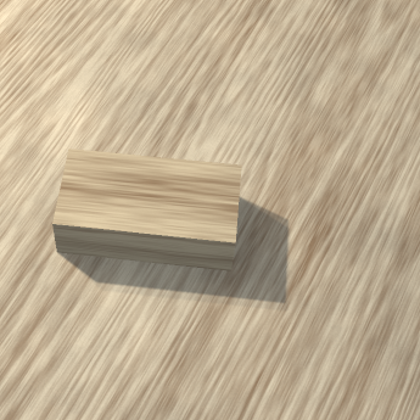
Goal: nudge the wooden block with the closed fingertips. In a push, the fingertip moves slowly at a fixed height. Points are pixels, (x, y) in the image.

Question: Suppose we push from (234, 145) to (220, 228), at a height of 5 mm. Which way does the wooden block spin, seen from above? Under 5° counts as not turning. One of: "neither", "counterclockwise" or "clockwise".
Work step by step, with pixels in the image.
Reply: In the image, it goes mostly down.
The center of mass is at (148, 209). Projected to the push's height, it's at (148, 218).
The push's line passes right of the center of mass.
Pushing down, right of the center of mass, turns it clockwise.
Answer: clockwise
